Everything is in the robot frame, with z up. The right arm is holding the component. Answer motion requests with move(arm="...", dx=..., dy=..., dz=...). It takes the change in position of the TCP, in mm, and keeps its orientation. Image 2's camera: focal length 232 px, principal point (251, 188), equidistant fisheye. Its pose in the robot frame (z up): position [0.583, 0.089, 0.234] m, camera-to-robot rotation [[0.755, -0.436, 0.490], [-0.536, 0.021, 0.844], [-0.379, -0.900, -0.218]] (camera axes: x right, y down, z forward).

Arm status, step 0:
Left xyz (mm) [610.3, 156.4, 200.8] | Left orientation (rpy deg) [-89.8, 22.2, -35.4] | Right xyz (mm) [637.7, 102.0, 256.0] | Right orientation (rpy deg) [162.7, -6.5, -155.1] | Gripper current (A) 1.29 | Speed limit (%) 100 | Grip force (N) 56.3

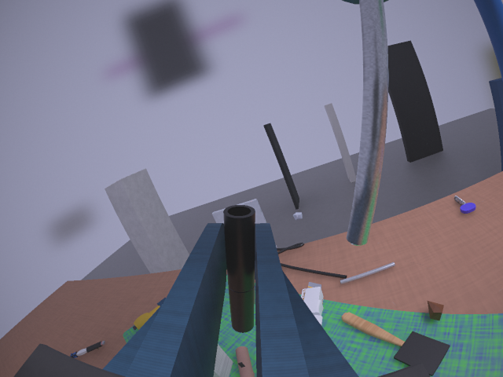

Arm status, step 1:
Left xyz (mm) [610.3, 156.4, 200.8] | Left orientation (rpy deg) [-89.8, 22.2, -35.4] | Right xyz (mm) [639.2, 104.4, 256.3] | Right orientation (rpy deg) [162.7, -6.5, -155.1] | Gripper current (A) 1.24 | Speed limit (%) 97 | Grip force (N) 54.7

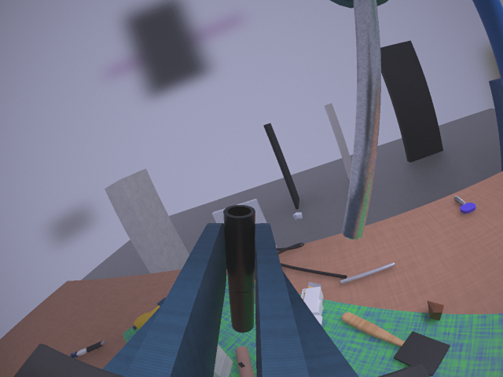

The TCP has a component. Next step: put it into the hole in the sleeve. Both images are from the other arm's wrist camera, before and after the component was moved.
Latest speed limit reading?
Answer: 97%
